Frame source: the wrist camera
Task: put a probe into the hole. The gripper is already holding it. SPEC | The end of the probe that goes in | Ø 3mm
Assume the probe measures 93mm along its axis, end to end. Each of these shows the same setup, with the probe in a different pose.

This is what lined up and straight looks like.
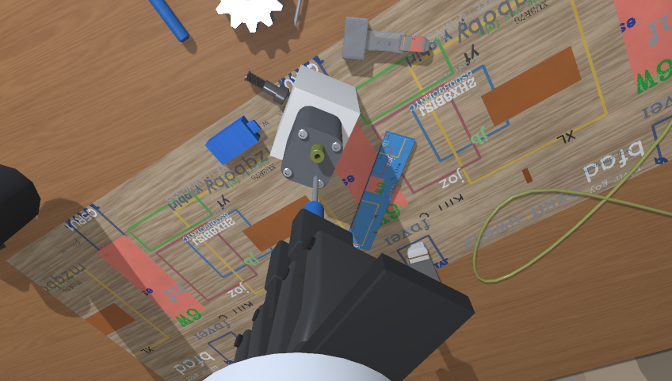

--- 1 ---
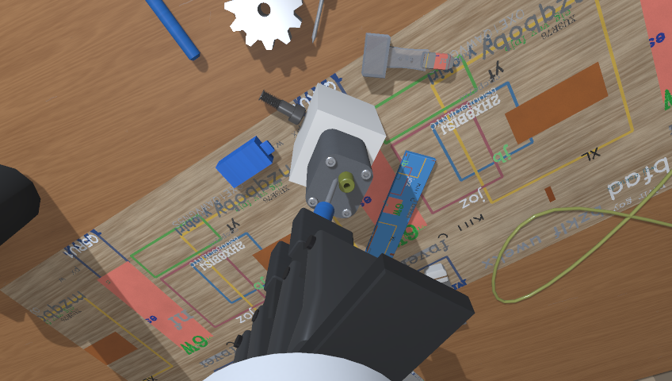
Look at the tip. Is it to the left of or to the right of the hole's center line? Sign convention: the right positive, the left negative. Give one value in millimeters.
-5
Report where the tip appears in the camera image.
(336, 178)

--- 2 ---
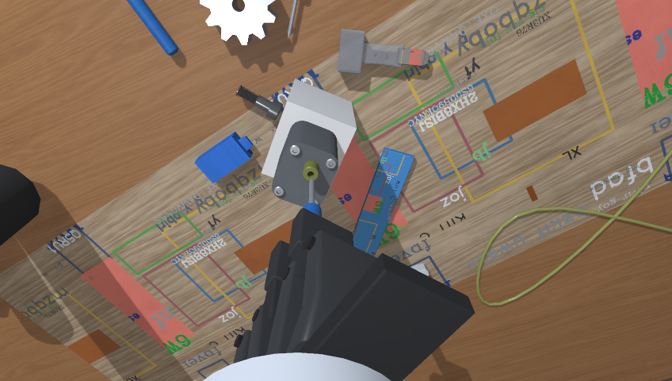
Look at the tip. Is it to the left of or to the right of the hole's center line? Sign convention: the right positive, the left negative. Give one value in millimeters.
1
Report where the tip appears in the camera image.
(311, 178)

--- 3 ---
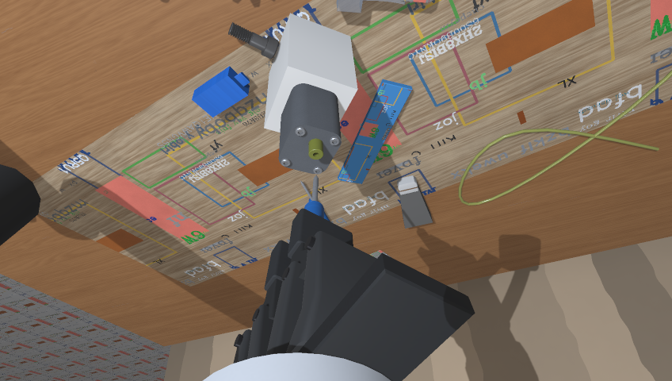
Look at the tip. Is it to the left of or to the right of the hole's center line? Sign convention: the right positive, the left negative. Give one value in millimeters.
0
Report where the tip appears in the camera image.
(316, 175)

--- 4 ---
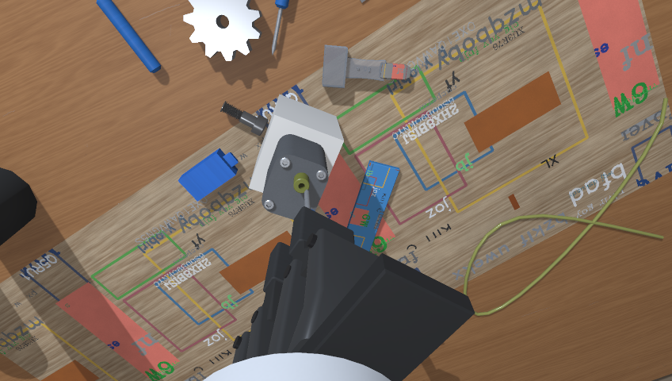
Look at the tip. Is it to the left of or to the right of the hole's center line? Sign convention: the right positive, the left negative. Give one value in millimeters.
3
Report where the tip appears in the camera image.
(306, 189)

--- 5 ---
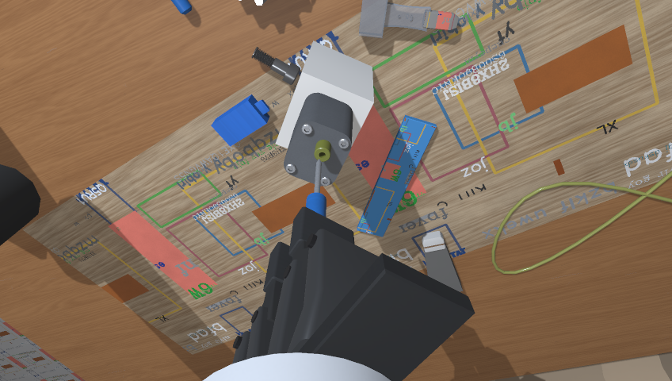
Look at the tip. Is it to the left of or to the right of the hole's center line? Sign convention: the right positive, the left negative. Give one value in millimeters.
-1
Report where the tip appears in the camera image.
(319, 158)

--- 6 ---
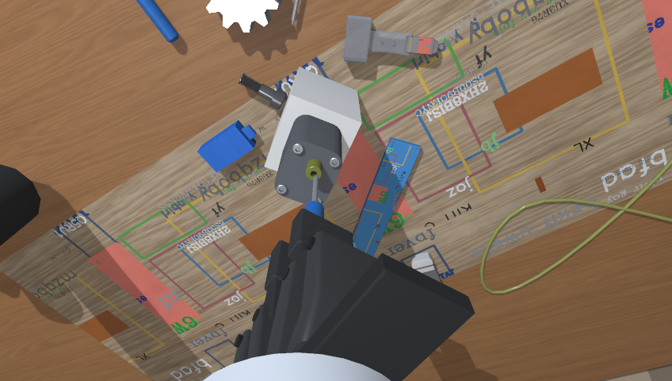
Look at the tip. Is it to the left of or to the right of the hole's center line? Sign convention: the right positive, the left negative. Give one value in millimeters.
1
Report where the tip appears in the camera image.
(316, 175)

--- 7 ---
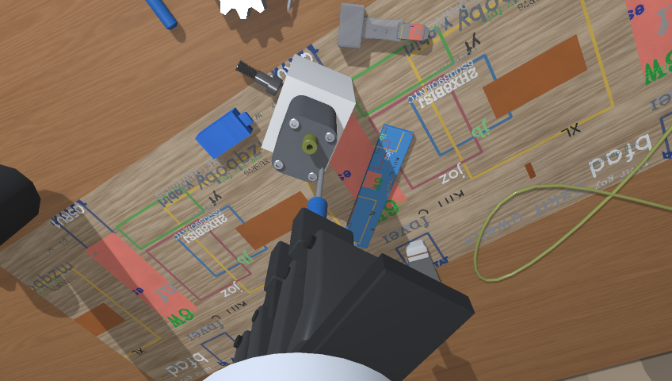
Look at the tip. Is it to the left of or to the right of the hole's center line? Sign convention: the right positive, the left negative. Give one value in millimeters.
8
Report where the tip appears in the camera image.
(322, 167)
